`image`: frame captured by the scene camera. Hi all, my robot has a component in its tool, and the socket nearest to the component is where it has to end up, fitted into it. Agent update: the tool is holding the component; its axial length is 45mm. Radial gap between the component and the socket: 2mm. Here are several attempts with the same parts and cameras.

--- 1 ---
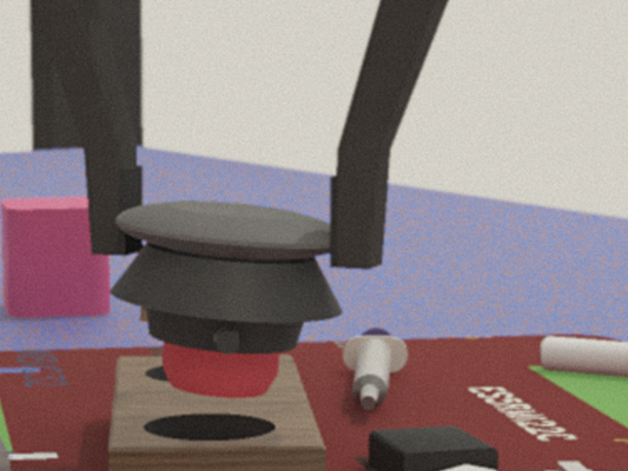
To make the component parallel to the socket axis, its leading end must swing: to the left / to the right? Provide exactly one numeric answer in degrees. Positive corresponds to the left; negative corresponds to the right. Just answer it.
-5
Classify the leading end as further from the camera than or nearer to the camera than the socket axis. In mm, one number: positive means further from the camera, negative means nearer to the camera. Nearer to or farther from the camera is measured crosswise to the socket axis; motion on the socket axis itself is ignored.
-1.8
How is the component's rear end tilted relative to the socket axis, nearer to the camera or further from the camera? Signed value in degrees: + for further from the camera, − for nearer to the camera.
0
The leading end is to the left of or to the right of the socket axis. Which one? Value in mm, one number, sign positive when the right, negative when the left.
2.2
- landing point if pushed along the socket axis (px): (218, 428)
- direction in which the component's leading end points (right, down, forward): [-0.08, 0.98, 0.17]

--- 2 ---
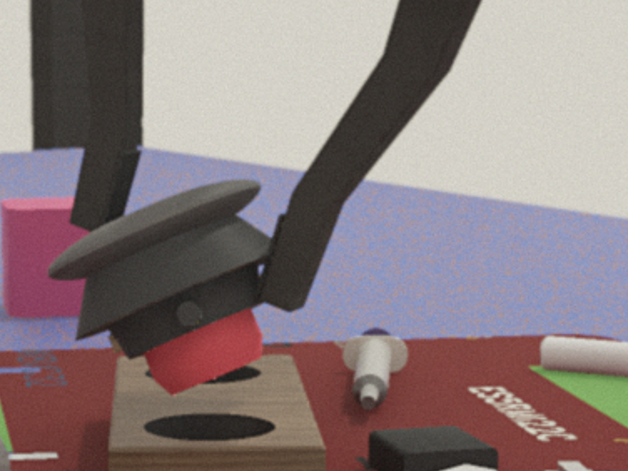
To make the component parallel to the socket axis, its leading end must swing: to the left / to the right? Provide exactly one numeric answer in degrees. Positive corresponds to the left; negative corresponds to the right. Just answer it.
23
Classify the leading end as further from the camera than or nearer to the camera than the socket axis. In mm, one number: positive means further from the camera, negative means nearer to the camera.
-3.0
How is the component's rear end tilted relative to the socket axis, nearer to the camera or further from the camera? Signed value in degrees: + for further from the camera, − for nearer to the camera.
11
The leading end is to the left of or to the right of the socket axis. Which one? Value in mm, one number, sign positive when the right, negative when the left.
1.8
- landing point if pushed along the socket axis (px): (216, 429)
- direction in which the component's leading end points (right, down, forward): [0.39, 0.92, -0.04]

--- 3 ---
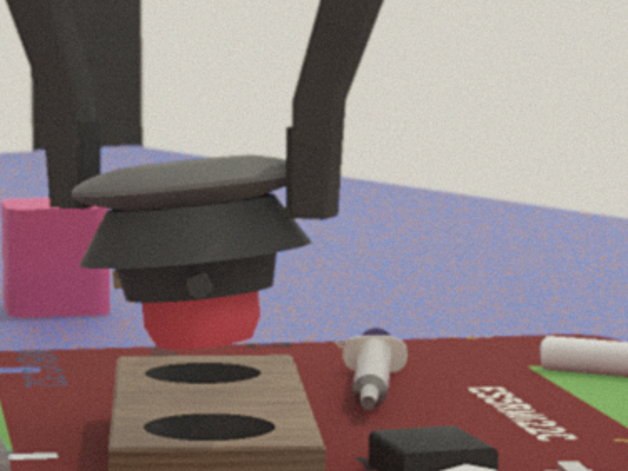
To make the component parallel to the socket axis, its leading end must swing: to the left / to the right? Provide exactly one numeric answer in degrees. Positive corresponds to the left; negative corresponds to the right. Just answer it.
5
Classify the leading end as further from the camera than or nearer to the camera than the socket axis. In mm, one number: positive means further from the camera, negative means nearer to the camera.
-2.2
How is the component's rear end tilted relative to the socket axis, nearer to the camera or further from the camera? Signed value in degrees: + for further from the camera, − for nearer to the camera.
3
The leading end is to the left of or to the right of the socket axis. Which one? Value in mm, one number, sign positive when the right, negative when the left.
-1.2
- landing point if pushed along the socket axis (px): (204, 428)
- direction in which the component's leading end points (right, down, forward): [0.10, 0.99, 0.11]
